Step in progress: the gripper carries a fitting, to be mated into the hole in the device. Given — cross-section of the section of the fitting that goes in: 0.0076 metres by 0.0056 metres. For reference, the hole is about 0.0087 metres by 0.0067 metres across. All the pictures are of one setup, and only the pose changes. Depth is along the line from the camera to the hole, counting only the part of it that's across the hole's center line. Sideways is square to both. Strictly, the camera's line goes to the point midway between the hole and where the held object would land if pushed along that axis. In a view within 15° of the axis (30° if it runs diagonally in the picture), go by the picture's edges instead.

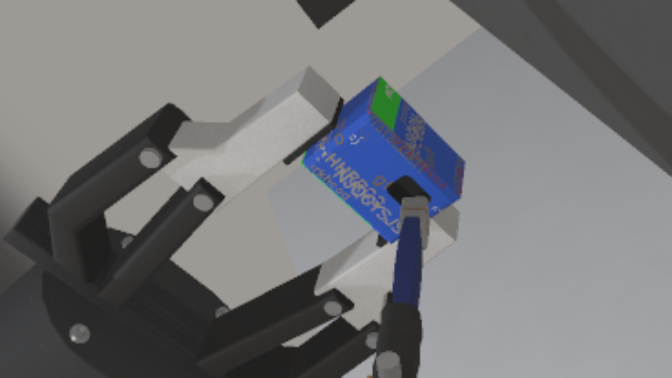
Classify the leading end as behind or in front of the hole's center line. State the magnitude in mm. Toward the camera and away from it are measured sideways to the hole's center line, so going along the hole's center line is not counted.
2 mm behind
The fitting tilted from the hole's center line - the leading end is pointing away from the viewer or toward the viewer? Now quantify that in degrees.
0.5 degrees away
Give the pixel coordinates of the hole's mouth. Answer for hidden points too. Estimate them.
(409, 194)
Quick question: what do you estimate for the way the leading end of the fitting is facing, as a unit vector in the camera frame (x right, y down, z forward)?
[0.04, -0.65, 0.76]
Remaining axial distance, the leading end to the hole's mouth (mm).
3 mm

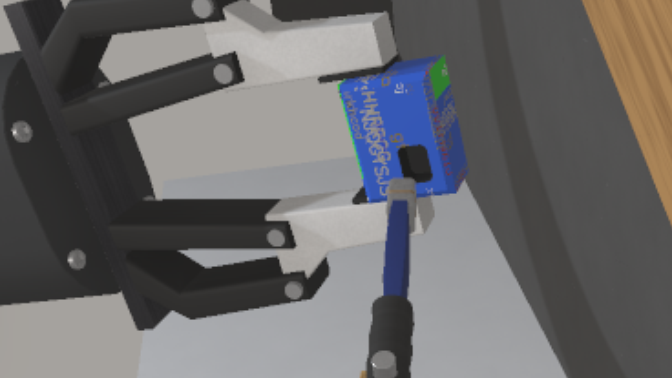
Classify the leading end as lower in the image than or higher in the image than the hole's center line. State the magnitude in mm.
2 mm lower
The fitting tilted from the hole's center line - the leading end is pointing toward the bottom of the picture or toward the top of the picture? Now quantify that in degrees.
17.5 degrees up
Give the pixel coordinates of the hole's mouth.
(415, 164)
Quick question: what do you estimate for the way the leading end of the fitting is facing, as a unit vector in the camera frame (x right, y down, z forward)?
[0.00, -0.71, 0.71]
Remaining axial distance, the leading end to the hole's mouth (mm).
12 mm

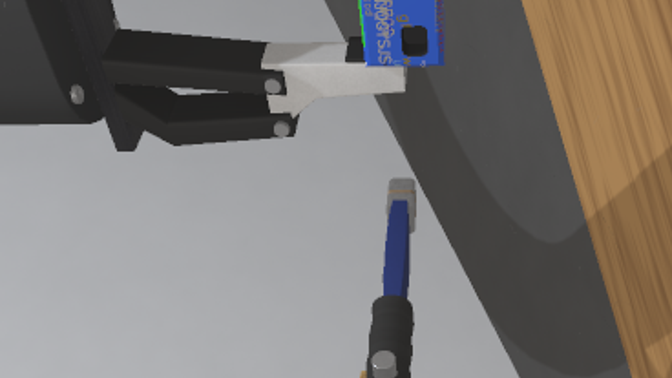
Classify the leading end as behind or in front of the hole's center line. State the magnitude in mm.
0 mm
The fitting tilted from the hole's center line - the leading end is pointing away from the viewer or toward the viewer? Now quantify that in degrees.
0.0 degrees
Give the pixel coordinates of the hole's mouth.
(414, 41)
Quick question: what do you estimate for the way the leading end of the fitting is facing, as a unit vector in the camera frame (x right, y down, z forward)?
[0.00, -0.71, 0.71]
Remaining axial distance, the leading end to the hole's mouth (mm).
62 mm

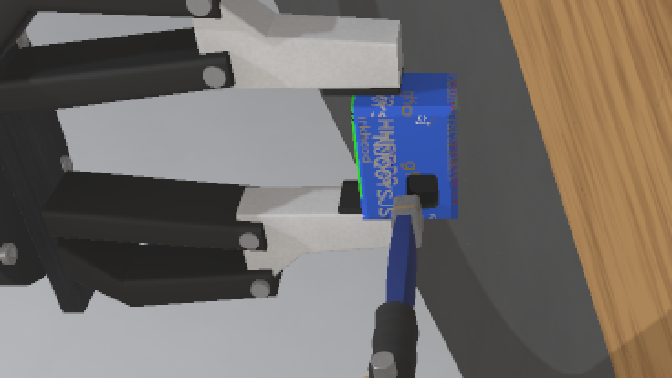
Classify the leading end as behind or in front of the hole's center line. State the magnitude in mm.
4 mm behind
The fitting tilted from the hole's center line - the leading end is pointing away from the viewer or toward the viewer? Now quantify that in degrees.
1.3 degrees toward
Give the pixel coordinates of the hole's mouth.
(422, 191)
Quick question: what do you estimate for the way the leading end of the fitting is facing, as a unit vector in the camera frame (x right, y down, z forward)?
[0.01, -0.65, 0.76]
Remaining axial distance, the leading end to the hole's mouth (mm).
1 mm

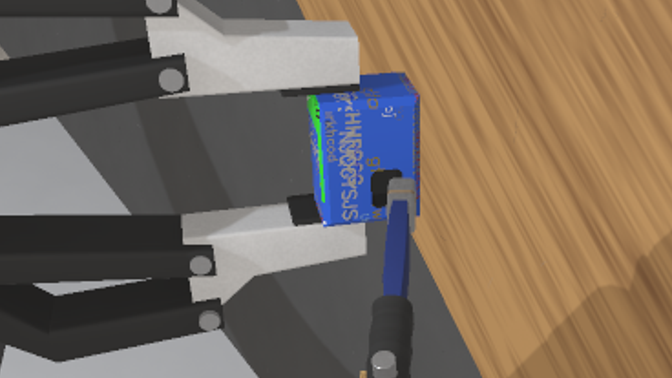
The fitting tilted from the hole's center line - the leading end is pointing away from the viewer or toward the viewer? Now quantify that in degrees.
6.3 degrees toward
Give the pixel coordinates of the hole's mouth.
(387, 188)
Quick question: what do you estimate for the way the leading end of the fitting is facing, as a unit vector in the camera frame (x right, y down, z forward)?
[0.00, -0.71, 0.71]
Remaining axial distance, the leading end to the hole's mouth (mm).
2 mm

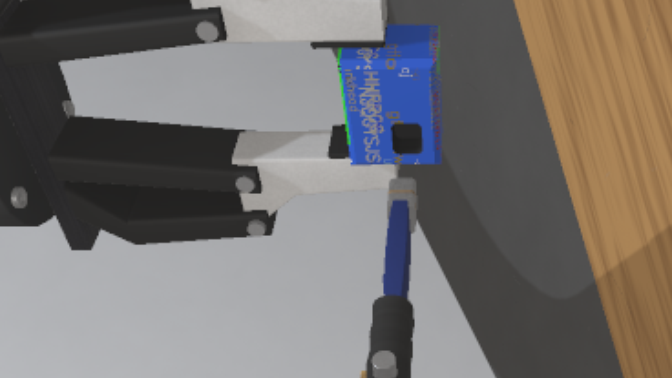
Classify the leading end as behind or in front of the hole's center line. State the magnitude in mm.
0 mm
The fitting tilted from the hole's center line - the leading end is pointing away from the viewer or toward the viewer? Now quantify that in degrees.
0.0 degrees
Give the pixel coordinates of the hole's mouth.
(407, 139)
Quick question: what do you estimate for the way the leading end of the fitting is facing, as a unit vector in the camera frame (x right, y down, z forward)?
[0.00, -0.71, 0.71]
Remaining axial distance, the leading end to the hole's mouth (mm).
19 mm

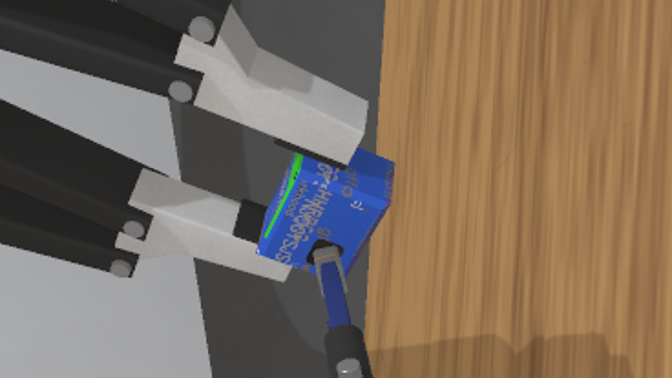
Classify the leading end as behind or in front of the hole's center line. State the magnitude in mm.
1 mm in front
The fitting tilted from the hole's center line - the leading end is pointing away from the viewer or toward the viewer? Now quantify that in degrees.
18.7 degrees away
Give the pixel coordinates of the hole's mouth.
(324, 254)
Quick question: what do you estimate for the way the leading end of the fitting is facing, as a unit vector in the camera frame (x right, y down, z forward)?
[-0.23, -0.47, 0.85]
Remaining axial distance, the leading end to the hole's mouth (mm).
3 mm

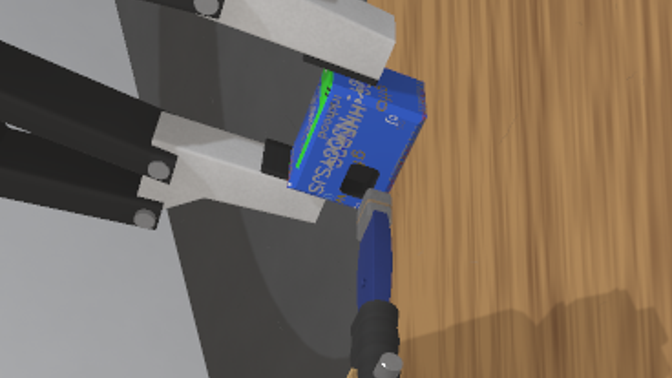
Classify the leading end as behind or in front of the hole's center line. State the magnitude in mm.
1 mm behind
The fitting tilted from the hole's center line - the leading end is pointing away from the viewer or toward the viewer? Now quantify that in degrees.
0.0 degrees
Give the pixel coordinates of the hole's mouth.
(359, 181)
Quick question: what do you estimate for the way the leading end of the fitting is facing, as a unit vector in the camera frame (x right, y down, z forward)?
[-0.08, -0.67, 0.74]
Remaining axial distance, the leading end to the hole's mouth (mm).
6 mm
